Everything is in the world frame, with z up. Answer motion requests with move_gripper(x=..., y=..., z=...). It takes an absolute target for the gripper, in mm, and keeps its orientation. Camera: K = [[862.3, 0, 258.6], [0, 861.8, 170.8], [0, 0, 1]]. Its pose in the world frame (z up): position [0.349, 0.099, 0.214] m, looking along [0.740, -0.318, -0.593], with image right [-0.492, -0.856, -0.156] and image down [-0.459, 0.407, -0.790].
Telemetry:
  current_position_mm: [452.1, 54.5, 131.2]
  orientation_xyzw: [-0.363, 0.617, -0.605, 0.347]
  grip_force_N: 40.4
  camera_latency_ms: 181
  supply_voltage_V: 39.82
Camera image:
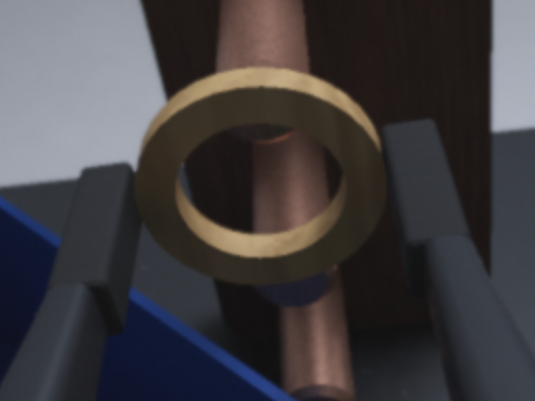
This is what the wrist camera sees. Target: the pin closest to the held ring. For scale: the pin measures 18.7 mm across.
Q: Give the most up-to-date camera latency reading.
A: 181 ms
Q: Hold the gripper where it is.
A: move_gripper(x=452.1, y=54.5, z=131.2)
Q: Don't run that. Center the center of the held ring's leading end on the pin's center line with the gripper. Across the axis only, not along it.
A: move_gripper(x=452.1, y=54.4, z=128.1)
